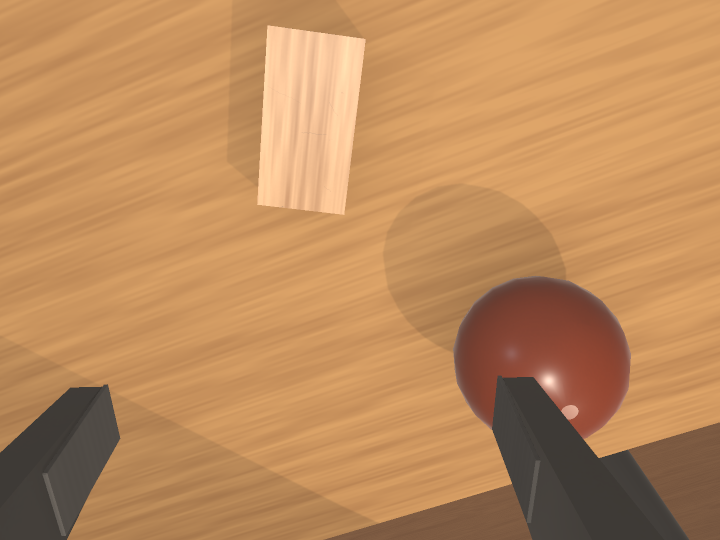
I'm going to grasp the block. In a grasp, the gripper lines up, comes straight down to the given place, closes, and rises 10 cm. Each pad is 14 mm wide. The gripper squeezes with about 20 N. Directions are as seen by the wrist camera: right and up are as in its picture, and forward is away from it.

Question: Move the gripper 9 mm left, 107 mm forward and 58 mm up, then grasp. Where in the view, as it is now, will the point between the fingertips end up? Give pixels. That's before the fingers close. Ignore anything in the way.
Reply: (309, 198)

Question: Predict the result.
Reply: It's held firmly, and lifts cleanly.

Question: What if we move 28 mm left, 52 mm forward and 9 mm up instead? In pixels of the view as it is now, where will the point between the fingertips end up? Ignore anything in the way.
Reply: (230, 333)

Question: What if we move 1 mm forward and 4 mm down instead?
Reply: (304, 426)

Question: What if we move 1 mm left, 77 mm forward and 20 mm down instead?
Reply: (325, 410)

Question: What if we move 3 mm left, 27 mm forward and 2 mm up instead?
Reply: (303, 372)

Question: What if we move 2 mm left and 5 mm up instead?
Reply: (295, 385)

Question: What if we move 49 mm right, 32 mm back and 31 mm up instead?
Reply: (606, 254)

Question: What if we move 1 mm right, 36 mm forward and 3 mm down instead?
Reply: (323, 386)
